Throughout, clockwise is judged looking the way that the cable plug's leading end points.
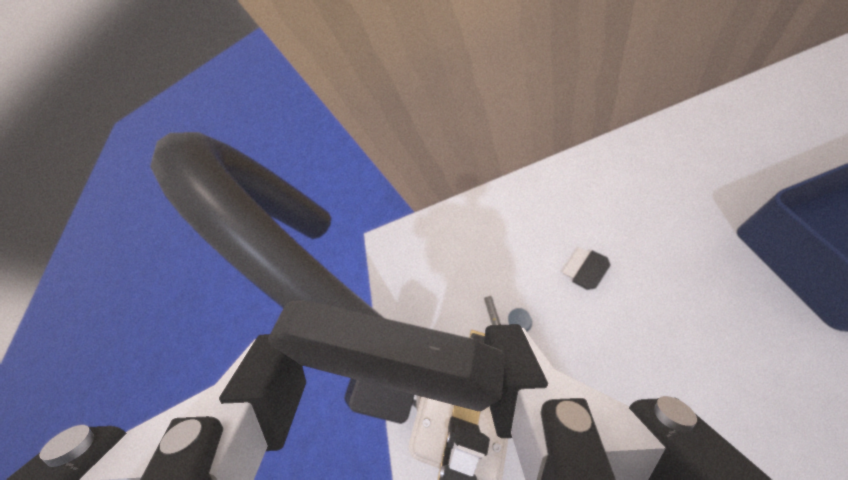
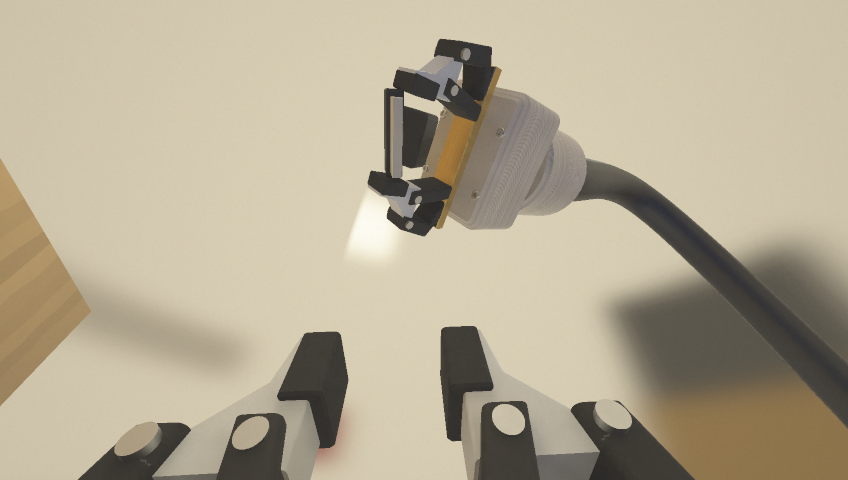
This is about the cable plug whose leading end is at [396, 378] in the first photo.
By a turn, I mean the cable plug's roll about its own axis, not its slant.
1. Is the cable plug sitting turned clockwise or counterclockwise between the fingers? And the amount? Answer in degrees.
16 deg clockwise
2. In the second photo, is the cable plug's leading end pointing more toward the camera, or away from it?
toward
